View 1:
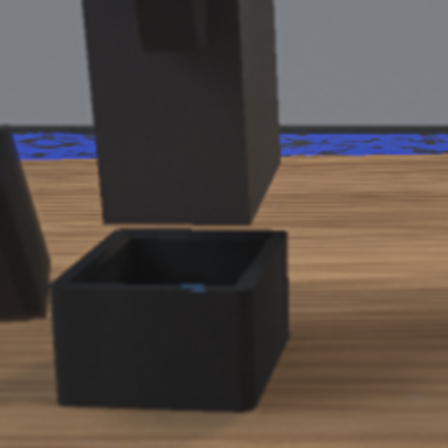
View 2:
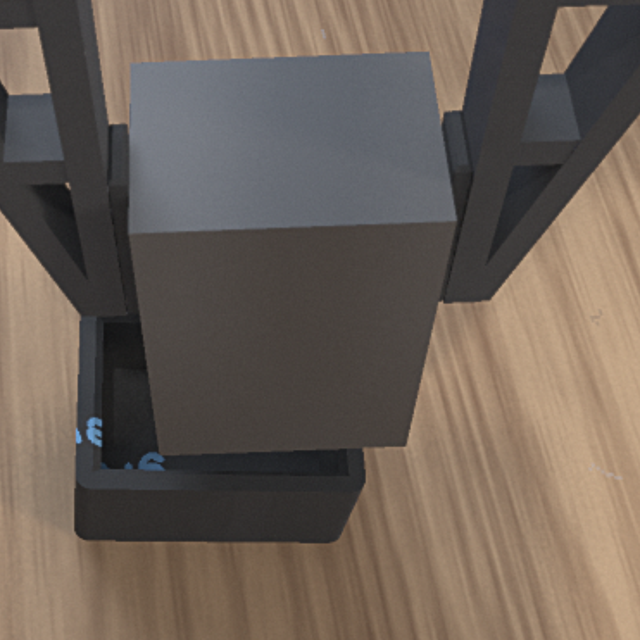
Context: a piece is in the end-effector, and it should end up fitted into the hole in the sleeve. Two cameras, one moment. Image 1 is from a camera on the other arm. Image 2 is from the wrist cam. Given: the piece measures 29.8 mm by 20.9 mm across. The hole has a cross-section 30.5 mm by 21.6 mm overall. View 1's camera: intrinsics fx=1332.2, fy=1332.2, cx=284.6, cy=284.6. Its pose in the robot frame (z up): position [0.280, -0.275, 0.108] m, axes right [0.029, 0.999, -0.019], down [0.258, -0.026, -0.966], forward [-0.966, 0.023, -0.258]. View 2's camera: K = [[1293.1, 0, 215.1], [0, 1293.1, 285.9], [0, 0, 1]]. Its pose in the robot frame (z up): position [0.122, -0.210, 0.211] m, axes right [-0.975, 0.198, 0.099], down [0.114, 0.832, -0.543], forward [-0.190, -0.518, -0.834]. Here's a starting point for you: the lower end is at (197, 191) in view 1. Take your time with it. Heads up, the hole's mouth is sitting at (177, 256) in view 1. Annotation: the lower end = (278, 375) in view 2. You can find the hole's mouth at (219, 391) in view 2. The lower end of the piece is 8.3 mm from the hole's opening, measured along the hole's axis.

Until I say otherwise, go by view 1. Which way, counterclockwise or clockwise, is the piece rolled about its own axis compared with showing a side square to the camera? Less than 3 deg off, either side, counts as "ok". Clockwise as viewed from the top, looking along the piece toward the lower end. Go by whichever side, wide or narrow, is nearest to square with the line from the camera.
clockwise
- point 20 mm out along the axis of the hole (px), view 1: (171, 119)
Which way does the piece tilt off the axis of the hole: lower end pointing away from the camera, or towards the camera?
away
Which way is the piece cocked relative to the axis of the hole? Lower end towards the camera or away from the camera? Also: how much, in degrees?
away, 7 deg
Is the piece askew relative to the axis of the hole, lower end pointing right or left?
right
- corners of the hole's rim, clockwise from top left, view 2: (103, 318), (327, 324), (340, 469), (100, 465)
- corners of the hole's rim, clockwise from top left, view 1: (74, 281), (131, 232), (266, 234), (231, 284)
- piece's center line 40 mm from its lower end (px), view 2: (284, 179)
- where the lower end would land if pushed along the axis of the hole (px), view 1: (199, 246)
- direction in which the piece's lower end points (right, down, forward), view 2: [0.02, 0.55, 0.84]
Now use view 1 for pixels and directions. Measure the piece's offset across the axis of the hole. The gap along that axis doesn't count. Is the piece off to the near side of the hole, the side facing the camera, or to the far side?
far
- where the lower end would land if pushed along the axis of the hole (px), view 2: (269, 406)
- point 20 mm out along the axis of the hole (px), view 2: (236, 311)
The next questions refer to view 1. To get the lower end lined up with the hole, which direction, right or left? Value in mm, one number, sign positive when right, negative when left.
-3.3
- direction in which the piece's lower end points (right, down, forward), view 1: [0.04, 0.93, 0.37]
